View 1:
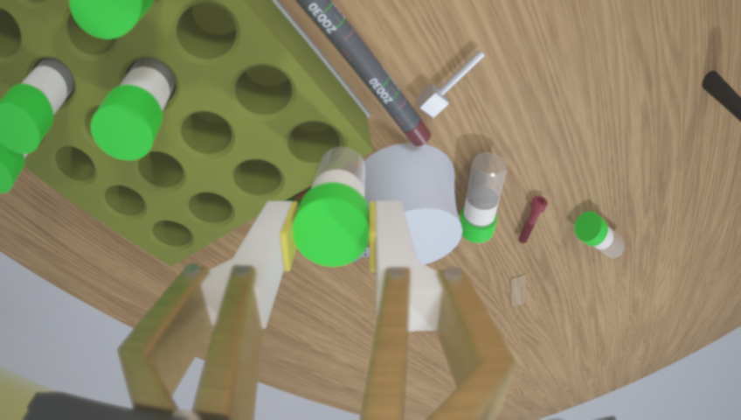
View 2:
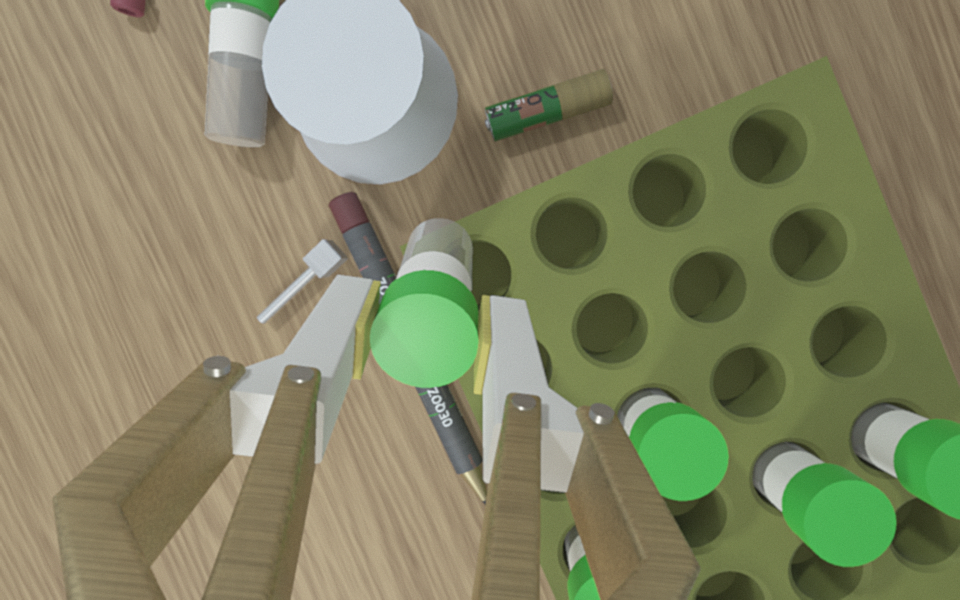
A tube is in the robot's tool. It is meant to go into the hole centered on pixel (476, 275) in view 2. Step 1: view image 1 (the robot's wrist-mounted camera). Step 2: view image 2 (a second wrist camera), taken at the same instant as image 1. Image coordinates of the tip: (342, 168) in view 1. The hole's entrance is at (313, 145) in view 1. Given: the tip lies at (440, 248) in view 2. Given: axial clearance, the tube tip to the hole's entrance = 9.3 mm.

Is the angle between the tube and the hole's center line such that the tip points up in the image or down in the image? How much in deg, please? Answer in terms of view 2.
up, 22 degrees

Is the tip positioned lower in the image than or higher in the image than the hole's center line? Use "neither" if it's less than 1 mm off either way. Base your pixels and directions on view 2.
higher

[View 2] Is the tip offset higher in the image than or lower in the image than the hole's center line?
higher

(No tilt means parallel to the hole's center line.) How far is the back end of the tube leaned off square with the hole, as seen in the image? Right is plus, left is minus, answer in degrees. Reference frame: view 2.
3°

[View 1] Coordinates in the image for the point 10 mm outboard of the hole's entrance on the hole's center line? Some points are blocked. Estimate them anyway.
(313, 158)

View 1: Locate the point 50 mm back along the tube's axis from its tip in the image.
(334, 214)

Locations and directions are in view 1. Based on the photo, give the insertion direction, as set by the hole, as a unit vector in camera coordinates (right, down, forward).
[-0.11, -0.74, 0.67]

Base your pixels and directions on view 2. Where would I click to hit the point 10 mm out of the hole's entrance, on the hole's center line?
(474, 276)

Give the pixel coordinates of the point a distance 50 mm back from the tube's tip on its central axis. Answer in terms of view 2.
(429, 313)

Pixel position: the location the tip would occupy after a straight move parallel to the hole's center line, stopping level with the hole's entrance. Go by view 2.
(443, 248)

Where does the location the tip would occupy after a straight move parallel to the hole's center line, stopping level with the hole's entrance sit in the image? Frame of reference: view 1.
(341, 155)
